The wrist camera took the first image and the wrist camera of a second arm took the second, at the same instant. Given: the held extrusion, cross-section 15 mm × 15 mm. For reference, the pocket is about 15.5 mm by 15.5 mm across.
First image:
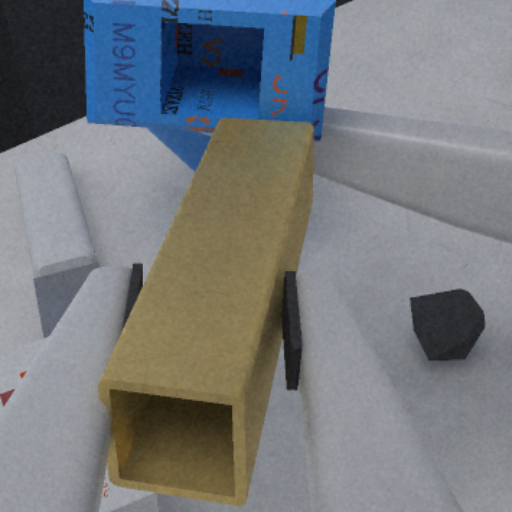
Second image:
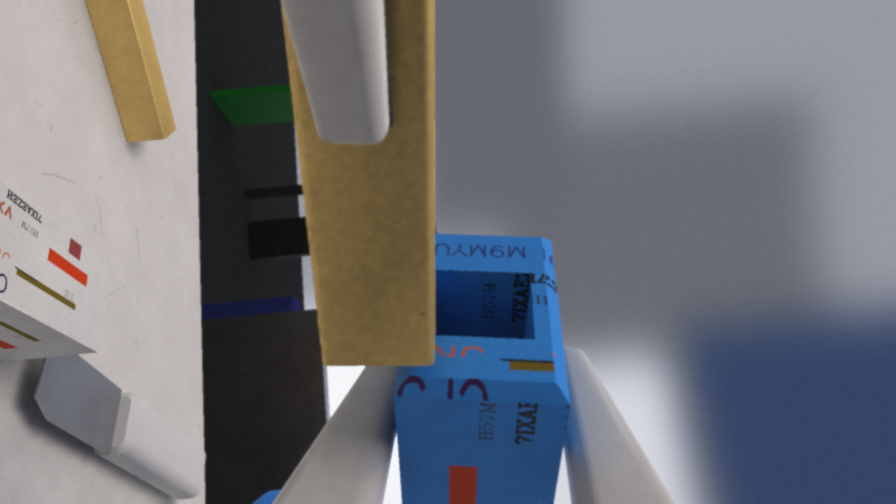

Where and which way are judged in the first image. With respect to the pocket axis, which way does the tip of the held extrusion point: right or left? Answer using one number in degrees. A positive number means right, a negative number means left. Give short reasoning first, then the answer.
Tip at (265, 162)
50 mm back along its center line: (197, 370)
If it were straight, that would be at (243, 378)
The difference has a component of 47.1 px left
At about 8.96 px/mm, that's 47.1 / 8.96 = 5.3 mm
Its tail end leans asin(5.3 / 50) = 6° that way, so its tip points right
Answer: 6
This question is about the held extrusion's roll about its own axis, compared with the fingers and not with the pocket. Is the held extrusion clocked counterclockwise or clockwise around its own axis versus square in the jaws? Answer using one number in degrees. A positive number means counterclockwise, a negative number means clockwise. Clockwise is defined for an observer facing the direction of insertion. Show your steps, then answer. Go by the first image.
Across its tip, its midline runs from (219, 159) to (313, 165)
Square in the fingers, that would run from (219, 156) to (313, 168)
So it's rolled about 4° counterclockwise
Answer: 4
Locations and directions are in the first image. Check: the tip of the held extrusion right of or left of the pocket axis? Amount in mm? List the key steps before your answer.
Tip at (265, 162), pocket at (210, 72)
Gap along the axis ≈ 1.9 mm
Pushed straight in, it lands at (266, 156)
Its miss has a component of 69.1 px right
Scale that way ≈ 6.36 px/mm
Offset = 69.1 / 6.36 = 10.9 mm
Answer: 10.9 mm right
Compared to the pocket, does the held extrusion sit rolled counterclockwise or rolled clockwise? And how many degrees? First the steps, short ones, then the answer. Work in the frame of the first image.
Across its tip, its midline runs from (219, 159) to (313, 165)
Matched to the pocket, that would run from (219, 156) to (313, 168)
So it's rolled about 4° counterclockwise
Answer: 4 degrees counterclockwise
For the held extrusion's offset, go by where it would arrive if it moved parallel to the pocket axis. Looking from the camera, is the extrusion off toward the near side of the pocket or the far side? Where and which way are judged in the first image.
Far side
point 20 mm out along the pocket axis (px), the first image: (195, 130)
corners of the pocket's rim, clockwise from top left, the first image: (161, 21), (264, 28), (257, 121), (160, 113)
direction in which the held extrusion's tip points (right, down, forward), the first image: [0.25, -0.46, 0.85]
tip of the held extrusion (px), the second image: (382, 331)
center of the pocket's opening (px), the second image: (482, 302)
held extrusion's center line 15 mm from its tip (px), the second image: (377, 239)
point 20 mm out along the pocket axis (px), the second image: (486, 190)
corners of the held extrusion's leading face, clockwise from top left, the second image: (336, 301), (435, 301), (435, 365), (321, 366)
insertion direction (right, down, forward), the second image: [0.00, 0.81, 0.59]
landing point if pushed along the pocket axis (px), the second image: (383, 341)
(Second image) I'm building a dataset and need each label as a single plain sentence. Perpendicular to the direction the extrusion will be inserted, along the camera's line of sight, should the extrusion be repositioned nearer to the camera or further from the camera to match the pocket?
It should be repositioned further from the camera.
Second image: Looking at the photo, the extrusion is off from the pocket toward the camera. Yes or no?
Yes
